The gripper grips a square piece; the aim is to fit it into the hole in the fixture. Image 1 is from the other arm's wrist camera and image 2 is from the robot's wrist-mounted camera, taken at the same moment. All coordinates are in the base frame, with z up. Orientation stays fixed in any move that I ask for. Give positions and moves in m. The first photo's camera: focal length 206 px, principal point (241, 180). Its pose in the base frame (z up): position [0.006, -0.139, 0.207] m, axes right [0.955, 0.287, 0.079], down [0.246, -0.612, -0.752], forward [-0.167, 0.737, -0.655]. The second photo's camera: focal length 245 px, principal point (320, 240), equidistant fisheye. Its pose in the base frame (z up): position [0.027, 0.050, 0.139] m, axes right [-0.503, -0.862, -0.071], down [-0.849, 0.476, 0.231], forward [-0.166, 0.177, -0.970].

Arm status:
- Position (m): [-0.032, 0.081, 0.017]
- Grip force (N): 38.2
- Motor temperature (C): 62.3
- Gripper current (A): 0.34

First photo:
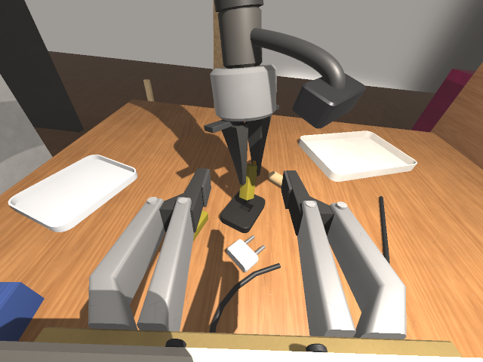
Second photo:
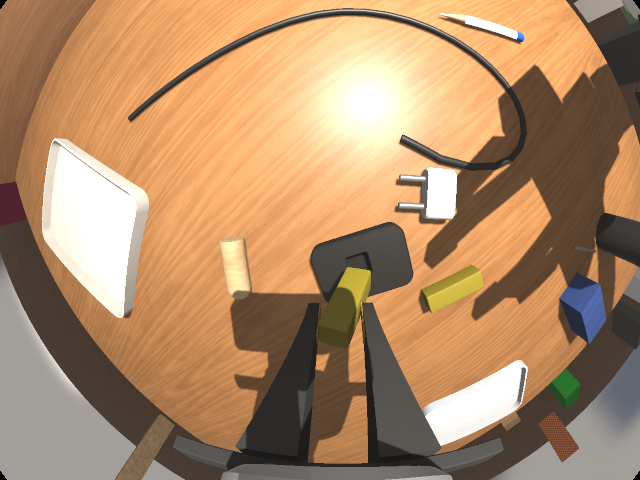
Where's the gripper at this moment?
[-0.032, 0.081, 0.017]
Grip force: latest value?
38.2 N
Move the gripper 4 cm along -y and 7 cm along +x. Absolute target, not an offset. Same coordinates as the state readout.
[0.038, 0.041, 0.017]
